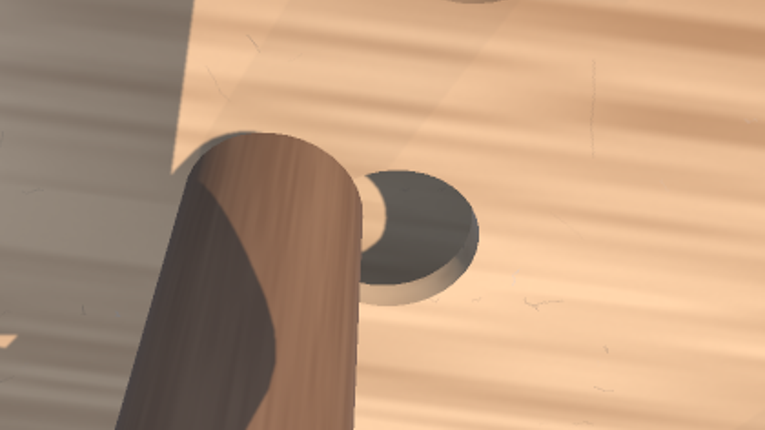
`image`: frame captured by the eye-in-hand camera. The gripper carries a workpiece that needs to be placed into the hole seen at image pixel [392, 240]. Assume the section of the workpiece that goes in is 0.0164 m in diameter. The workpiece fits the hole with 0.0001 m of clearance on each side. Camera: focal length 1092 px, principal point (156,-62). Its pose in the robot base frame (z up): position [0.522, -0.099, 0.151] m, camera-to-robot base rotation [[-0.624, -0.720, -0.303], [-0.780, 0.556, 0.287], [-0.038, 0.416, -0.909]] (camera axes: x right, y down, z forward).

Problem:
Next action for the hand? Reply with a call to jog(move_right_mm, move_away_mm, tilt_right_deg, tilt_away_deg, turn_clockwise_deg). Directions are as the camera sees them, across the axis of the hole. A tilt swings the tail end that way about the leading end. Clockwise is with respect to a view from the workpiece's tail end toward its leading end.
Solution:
jog(10.4, 9.0, 9, 3, 0)
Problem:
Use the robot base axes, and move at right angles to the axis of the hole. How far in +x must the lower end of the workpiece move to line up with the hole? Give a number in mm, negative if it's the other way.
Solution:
-13
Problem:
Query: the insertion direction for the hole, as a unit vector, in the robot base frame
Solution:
[0.00, 0.00, -1.00]
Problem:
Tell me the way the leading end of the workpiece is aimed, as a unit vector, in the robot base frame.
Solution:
[-0.11, -0.11, -0.99]
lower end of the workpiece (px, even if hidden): (273,199)
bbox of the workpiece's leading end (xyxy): [200, 137, 347, 258]
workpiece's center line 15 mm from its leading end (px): (254,313)
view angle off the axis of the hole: 41 degrees
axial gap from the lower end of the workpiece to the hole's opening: 3 mm
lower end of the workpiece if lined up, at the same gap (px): (397,260)
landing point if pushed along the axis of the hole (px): (271,180)
